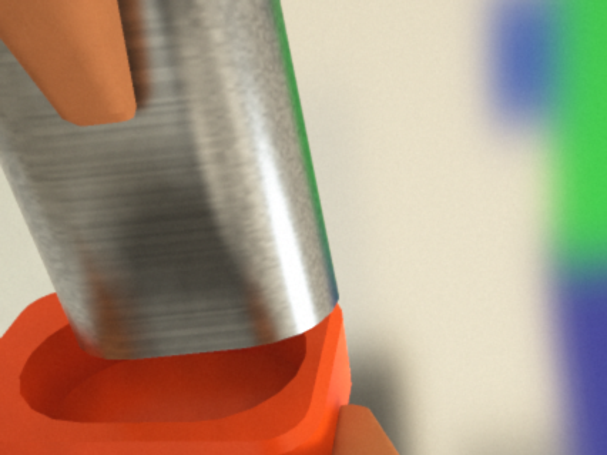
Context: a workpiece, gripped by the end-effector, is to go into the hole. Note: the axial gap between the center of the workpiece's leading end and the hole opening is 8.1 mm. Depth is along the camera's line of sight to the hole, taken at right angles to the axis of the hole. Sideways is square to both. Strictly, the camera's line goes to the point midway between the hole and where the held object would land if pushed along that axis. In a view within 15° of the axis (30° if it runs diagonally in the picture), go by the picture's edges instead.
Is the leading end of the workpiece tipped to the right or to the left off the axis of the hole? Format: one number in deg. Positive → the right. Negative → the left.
+1

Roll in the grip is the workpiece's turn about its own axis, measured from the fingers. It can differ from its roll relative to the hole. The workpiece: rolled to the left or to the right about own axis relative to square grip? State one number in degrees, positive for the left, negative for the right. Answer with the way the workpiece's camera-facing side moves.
+1

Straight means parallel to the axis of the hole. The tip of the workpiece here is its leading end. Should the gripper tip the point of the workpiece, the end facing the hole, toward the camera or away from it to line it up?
Away from it

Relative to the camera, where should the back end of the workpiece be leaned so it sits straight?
Toward the camera

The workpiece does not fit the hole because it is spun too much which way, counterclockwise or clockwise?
counterclockwise

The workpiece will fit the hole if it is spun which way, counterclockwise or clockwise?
clockwise

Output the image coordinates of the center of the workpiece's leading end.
(211, 311)

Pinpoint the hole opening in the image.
(167, 355)

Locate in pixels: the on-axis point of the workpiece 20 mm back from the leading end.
(168, 171)

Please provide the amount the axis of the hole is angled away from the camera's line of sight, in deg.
53

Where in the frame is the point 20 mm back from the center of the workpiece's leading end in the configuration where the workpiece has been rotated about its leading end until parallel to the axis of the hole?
(175, 179)

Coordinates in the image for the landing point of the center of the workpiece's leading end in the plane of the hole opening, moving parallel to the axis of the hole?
(224, 355)
